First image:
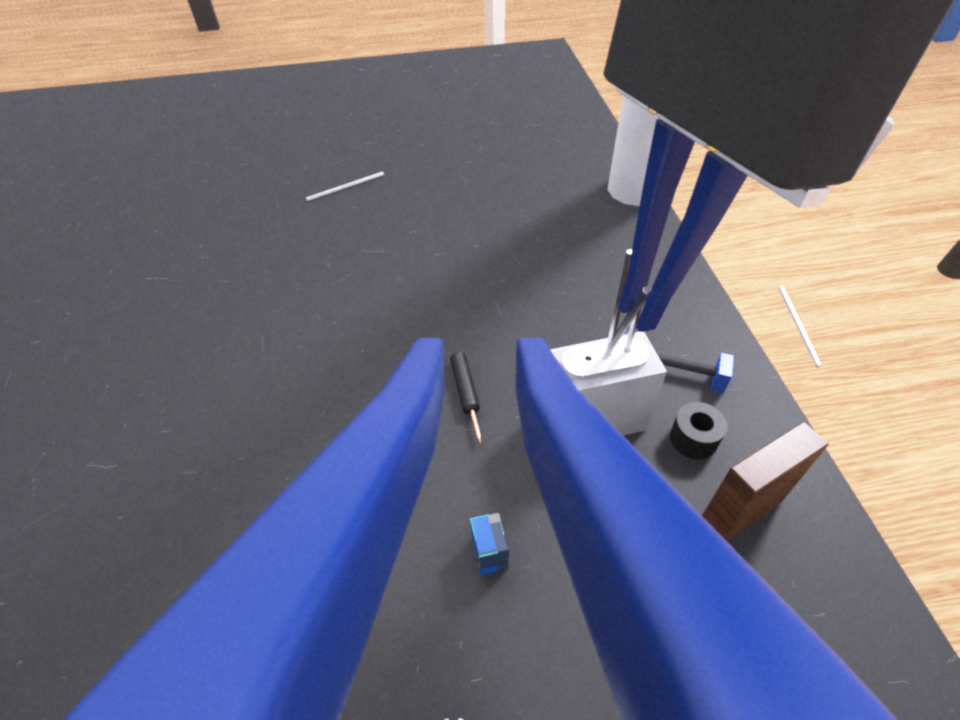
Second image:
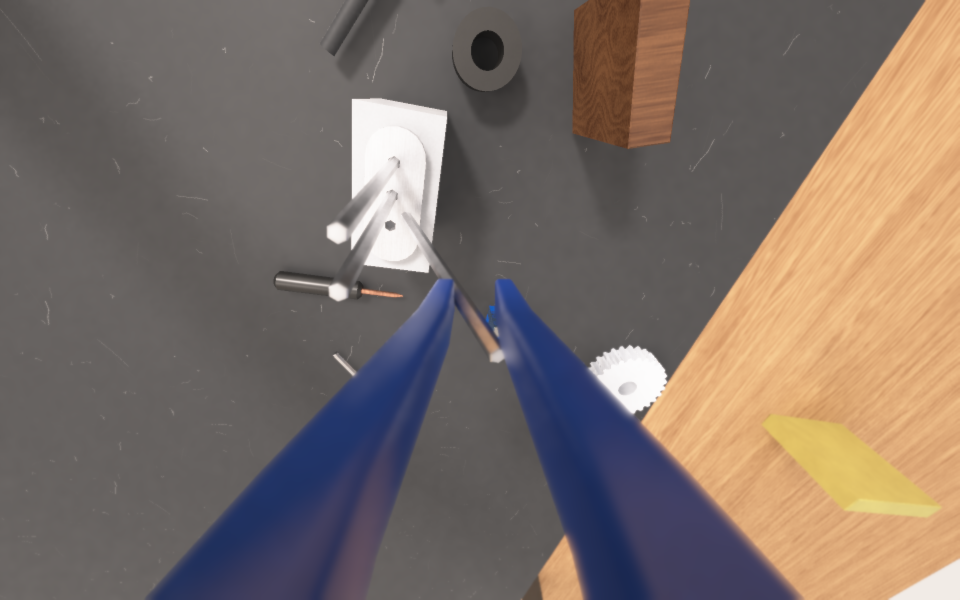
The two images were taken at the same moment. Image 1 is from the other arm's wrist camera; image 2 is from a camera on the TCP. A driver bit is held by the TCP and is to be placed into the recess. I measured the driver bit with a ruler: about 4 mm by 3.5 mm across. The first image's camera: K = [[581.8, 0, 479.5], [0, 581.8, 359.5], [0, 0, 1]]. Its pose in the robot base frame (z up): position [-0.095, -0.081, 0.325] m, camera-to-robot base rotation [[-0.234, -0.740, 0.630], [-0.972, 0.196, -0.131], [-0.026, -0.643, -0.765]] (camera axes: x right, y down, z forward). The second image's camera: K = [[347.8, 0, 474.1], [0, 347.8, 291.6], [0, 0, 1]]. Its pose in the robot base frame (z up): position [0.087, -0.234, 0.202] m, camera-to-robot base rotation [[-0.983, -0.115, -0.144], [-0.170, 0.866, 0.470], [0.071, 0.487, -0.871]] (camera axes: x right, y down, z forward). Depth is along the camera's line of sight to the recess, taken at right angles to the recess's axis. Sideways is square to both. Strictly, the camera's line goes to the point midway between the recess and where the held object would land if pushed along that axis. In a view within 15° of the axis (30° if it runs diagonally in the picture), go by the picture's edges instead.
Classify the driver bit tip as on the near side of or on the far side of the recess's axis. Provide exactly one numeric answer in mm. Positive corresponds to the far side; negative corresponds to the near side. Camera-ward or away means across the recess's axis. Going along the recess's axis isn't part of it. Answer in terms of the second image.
-8.1
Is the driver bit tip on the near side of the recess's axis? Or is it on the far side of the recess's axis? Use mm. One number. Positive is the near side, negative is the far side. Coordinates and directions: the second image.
8.1
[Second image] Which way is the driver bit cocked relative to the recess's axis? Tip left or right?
left
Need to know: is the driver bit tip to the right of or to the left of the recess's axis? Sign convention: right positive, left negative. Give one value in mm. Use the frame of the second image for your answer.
4.0
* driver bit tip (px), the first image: (604, 357)
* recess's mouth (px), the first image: (588, 358)
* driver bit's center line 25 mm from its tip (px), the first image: (615, 340)
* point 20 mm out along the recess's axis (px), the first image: (592, 335)
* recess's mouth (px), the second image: (390, 225)
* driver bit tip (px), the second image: (405, 215)
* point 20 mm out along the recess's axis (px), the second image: (382, 244)
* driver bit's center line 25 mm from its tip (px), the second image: (423, 242)
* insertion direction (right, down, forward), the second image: [-0.07, -0.49, 0.87]
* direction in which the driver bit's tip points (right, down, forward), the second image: [-0.38, -0.51, 0.77]
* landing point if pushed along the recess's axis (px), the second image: (407, 211)
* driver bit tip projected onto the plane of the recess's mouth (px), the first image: (603, 364)
